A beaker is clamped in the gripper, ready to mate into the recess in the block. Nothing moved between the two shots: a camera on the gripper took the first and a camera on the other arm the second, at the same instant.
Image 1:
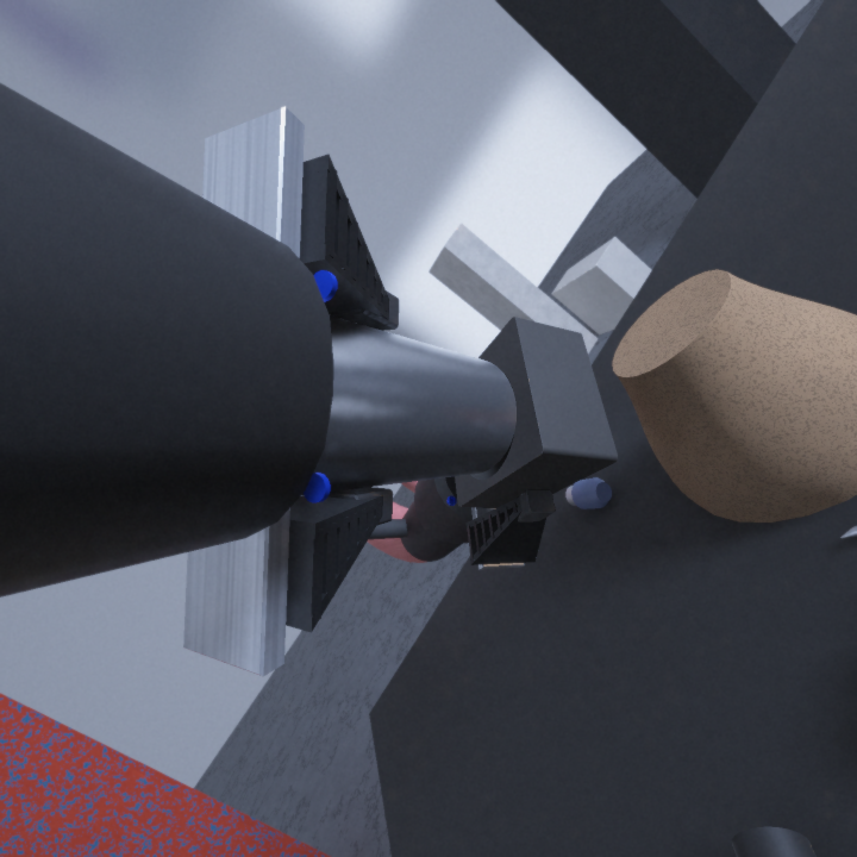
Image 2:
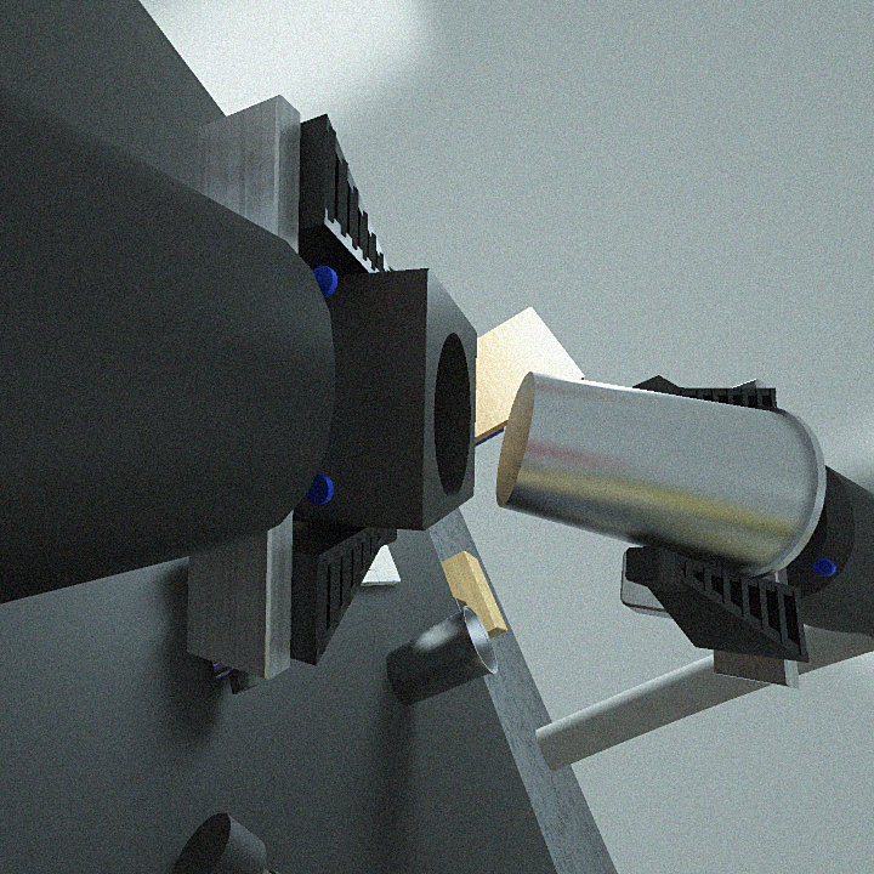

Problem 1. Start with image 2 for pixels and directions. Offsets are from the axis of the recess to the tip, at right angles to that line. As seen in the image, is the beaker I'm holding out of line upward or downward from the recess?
downward

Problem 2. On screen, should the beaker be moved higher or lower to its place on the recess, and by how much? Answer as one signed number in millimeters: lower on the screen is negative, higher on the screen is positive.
+6.4 mm

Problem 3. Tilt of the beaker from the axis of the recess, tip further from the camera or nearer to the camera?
Nearer

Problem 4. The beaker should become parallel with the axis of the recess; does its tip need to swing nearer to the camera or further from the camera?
Further

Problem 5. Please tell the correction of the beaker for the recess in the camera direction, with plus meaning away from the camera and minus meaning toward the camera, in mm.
-14.2 mm

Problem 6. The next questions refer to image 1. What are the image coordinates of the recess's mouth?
(483, 424)

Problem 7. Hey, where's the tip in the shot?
(470, 416)

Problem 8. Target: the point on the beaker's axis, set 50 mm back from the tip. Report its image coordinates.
(349, 407)

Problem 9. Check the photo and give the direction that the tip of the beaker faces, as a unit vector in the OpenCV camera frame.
[0.75, 0.04, 0.66]

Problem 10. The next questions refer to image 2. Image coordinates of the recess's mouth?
(455, 416)

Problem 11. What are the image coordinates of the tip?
(513, 439)

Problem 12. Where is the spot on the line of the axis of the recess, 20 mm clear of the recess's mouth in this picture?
(528, 416)

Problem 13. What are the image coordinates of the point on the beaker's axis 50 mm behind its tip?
(675, 475)

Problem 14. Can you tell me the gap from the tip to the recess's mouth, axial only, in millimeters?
14.8 mm

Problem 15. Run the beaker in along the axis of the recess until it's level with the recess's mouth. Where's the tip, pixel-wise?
(465, 438)

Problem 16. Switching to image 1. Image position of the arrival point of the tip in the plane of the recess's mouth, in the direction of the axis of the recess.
(505, 421)

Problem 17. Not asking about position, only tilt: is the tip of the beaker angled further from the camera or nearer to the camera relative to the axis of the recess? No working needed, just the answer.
Further

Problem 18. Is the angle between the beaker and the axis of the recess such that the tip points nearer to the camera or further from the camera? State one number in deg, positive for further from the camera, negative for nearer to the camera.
+19
